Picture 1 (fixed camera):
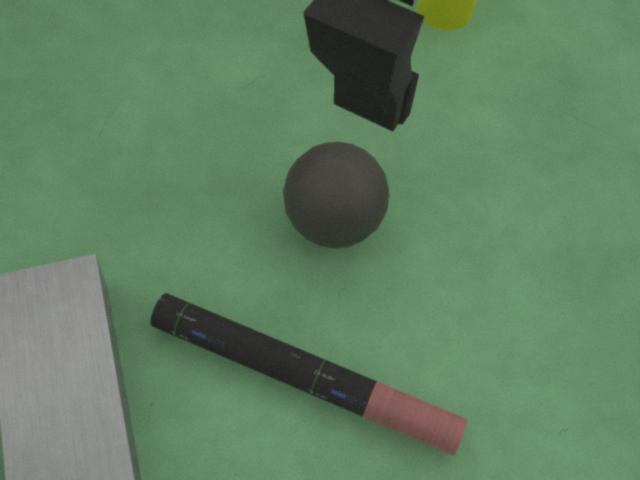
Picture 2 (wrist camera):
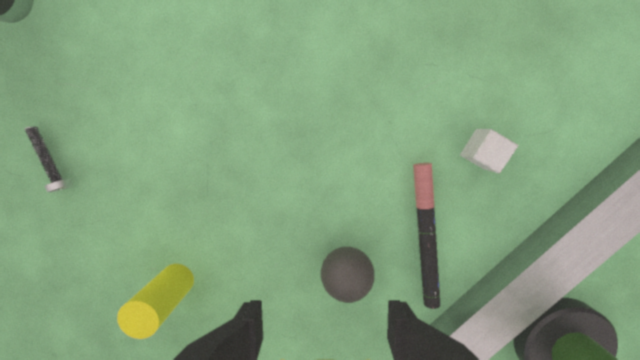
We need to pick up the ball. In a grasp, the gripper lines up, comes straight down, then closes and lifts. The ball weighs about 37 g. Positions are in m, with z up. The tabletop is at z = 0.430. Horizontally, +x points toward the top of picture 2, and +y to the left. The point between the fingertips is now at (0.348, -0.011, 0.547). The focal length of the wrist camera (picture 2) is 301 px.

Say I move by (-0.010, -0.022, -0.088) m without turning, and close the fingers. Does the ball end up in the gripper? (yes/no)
yes

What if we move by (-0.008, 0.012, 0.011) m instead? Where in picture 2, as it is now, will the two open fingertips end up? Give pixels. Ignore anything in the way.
(238, 344) and (369, 344)

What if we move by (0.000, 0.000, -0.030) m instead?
(271, 292) and (378, 292)

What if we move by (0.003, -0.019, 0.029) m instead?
(288, 349) and (436, 349)

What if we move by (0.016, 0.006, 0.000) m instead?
(251, 295) and (378, 295)

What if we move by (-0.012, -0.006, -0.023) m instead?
(278, 315) and (387, 315)

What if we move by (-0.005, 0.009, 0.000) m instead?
(248, 326) and (371, 326)

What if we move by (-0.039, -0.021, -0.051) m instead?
(303, 323) and (398, 323)
